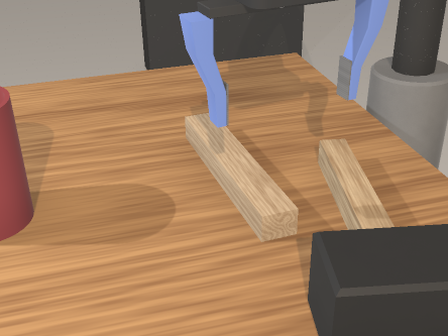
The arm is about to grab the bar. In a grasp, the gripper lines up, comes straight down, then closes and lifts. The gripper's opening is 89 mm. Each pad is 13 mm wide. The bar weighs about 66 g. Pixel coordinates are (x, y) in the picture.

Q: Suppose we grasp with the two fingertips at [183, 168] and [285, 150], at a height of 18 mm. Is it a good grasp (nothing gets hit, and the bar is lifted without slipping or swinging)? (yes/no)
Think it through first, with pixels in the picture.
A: Way in: clear.
The fingers overlap it by 4 mm from their tips.
Width at the pads: 27 mm
Once gripped, the pads press on it head-on.
Weight: about 66 g
Center of mass: [233, 168], 2 mm horizontally from the middle of where it's gripped
The pads can hold that.
Answer: yes
